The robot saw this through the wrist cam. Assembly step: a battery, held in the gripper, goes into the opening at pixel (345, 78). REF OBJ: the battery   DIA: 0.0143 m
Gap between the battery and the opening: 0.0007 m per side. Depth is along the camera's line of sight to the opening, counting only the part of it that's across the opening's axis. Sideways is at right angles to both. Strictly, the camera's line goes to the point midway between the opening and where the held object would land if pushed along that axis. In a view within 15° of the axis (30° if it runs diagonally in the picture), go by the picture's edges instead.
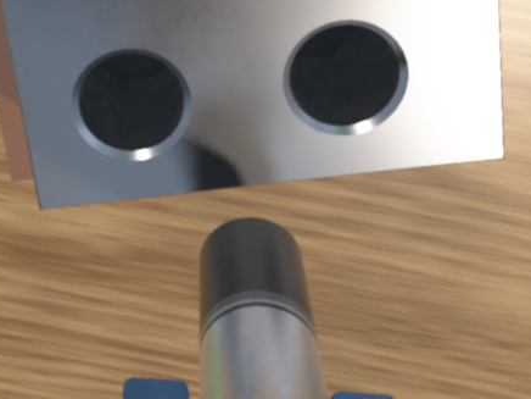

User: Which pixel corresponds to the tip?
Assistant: (250, 261)
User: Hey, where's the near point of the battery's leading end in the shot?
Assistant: (234, 217)
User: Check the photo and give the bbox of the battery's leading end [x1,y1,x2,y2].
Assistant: [199, 215, 302, 305]
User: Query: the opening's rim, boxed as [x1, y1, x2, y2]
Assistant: [290, 26, 401, 129]
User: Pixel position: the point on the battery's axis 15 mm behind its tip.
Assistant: (256, 323)
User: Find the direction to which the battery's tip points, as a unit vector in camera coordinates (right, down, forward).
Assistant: [0.13, -0.31, 0.94]
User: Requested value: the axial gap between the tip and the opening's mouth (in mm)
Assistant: 12
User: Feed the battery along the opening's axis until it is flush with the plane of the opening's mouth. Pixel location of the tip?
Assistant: (241, 218)
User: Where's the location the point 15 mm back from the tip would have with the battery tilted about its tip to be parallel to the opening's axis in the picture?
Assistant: (263, 324)
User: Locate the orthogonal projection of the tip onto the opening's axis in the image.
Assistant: (364, 111)
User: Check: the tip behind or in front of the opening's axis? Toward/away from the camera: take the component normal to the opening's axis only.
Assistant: behind
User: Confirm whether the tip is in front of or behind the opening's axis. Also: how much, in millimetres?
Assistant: 17 mm behind
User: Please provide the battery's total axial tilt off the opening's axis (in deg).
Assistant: 3
